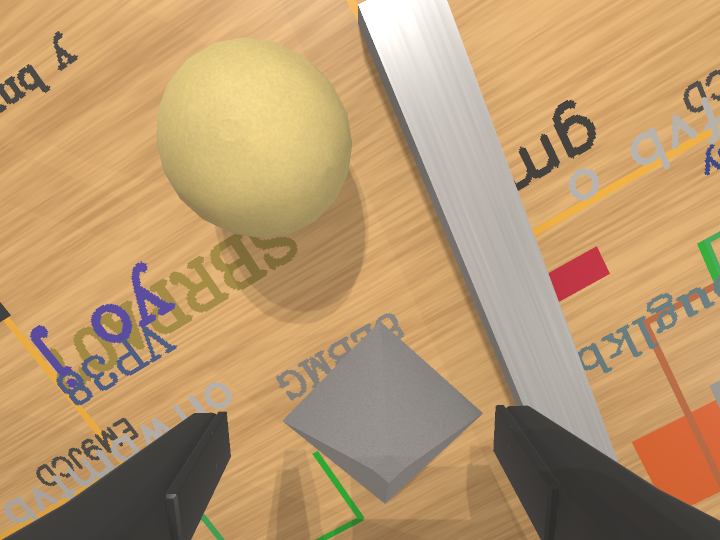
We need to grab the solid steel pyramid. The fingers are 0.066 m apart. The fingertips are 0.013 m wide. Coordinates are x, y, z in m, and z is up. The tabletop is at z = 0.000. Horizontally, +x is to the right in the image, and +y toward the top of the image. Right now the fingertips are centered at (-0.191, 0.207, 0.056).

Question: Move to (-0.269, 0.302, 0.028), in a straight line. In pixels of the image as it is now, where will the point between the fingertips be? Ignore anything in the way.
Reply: (74, 57)

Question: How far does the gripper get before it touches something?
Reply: About 0.071 m

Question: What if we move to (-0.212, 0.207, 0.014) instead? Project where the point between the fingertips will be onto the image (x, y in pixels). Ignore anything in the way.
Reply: (300, 359)

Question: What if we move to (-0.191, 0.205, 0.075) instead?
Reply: (363, 495)
